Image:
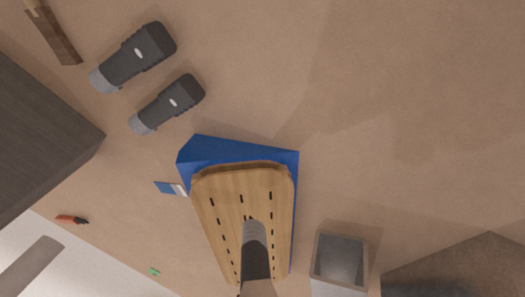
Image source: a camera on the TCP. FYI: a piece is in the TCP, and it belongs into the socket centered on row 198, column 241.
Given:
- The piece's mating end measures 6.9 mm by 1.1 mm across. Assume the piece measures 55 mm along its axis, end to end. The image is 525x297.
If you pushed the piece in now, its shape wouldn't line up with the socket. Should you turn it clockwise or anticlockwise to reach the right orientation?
Turn it clockwise.
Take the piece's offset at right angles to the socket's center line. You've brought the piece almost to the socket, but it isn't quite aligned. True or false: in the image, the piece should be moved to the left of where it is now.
True
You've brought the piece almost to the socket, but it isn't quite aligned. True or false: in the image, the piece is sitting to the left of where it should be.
False
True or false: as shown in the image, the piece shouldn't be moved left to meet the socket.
False
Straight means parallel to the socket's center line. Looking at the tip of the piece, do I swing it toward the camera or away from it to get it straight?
Toward
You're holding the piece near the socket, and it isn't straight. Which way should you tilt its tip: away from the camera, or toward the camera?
toward
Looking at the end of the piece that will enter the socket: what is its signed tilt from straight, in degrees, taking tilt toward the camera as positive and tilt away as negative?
-15°
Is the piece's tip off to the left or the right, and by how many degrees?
The right, 2°
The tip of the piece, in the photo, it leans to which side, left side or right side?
right
